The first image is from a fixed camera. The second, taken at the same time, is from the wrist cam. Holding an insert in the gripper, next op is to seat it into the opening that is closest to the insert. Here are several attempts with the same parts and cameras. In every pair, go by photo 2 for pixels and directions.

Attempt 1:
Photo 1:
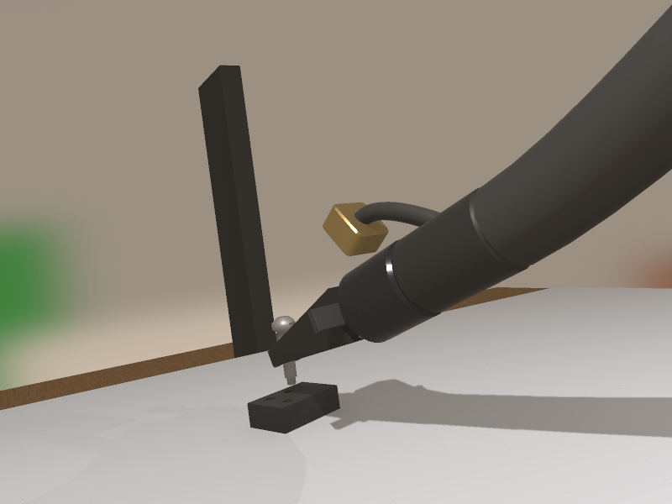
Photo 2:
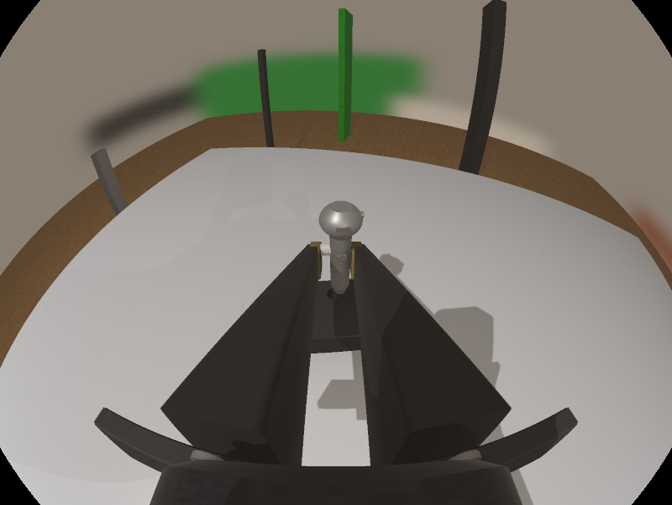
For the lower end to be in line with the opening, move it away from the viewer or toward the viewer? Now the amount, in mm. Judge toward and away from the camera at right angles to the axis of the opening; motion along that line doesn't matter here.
1.3 mm away

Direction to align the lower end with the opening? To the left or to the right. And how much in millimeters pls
4.2 mm left

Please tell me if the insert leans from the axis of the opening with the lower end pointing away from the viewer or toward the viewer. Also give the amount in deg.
0°

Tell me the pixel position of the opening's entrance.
[333, 293]

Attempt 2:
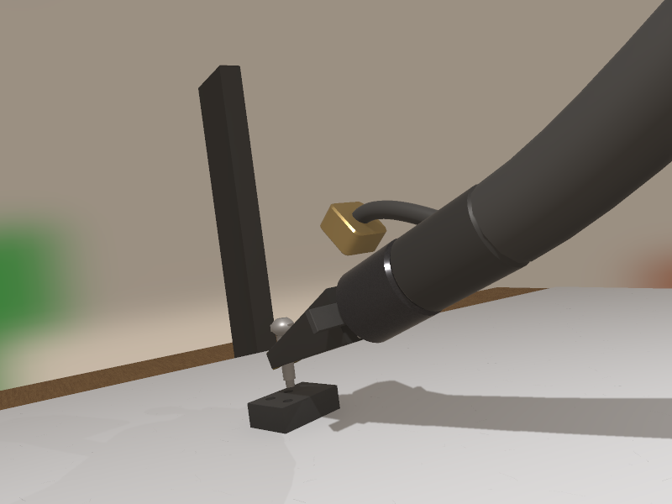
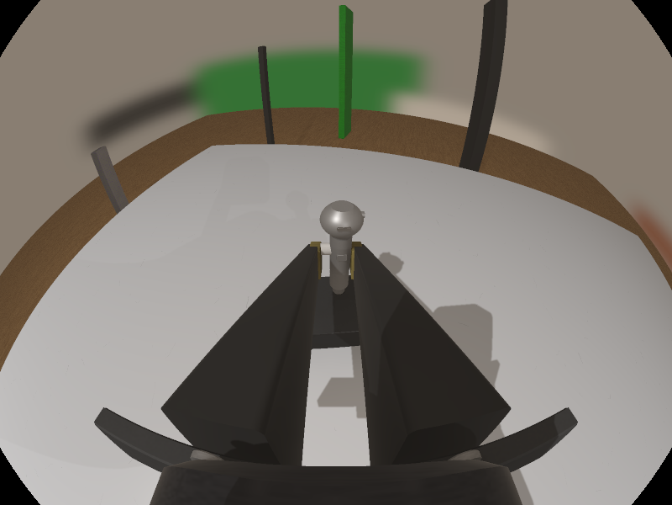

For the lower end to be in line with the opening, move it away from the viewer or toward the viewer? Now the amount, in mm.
4.7 mm away

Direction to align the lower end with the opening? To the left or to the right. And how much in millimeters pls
0.3 mm right

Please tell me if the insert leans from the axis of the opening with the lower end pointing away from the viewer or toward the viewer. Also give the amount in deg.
1° toward

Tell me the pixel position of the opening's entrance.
[339, 289]

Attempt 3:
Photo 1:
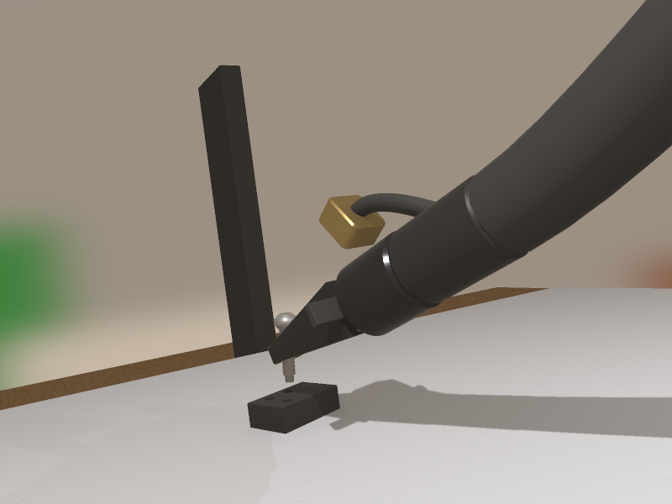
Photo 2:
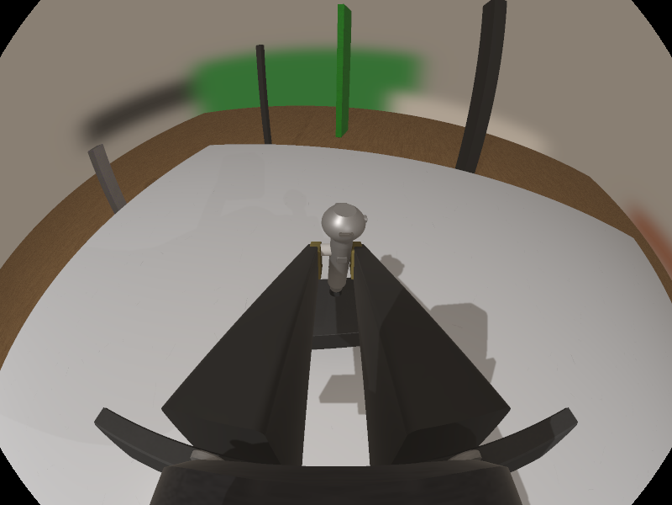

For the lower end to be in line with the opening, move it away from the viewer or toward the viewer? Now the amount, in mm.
3.8 mm away

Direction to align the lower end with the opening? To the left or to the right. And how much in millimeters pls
0.2 mm left

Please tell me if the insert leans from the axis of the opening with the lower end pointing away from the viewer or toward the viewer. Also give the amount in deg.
3° away

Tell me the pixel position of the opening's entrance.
[335, 291]
